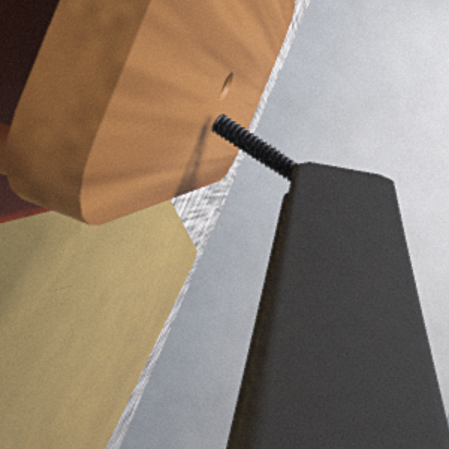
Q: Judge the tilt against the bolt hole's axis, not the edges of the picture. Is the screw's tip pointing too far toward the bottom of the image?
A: No
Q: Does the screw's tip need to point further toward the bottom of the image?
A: Yes
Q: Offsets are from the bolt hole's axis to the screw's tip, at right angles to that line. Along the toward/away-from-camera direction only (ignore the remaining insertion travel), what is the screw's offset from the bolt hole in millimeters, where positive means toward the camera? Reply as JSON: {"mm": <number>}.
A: {"mm": 4}
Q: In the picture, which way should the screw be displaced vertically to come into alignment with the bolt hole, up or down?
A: Up
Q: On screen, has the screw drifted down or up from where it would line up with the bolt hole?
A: Down
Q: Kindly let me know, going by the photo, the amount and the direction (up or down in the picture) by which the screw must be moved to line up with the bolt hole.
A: Up, 7 mm
